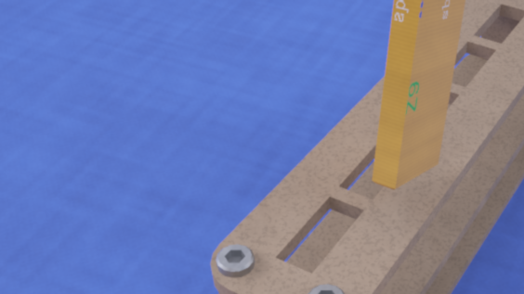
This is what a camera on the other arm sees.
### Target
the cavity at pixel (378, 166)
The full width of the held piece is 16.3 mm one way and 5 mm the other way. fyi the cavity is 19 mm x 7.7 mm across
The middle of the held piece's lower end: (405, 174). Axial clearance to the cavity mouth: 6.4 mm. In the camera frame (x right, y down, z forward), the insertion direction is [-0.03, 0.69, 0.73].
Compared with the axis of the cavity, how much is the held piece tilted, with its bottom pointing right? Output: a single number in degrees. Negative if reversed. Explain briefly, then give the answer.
Bottom at (405, 174)
30 mm back along its center line: (429, 12)
If it were straight, that would be at (418, 30)
The difference has a component of 11.3 px right
At about 6.1 px/mm, that's 11.3 / 6.1 = 1.9 mm
Its upper end leans asin(1.9 / 30) = 4° that way, so its bottom points left
So: -4
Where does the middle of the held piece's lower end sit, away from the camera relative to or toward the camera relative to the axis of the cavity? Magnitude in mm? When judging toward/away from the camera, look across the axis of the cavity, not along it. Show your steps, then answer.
Bottom at (405, 174), cavity at (378, 166)
Gap along the axis ≈ 6.4 mm
Pushed straight in, it lands at (403, 199)
Its miss has a component of 31.6 px toward the camera
Scale that way ≈ 3.29 px/mm
Offset = 31.6 / 3.29 = 9.6 mm
So: toward, 9.6 mm
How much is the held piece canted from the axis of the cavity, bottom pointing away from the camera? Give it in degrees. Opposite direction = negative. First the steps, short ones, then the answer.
If it were straight, the held piece would be seen about 50° from end-on
It's seen about 67° from end-on
Its upper end leans 67 - 50 = 17° away from the camera, so its bottom points toward the camera
So: -17
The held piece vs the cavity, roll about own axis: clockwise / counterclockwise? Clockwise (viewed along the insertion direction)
clockwise
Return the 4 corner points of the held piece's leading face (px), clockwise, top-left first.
(375, 183), (416, 160), (434, 166), (393, 189)
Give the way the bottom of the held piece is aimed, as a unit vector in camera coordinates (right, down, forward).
[-0.11, 0.86, 0.49]
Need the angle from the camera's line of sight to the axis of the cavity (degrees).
50 degrees
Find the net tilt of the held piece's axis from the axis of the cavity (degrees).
17 degrees
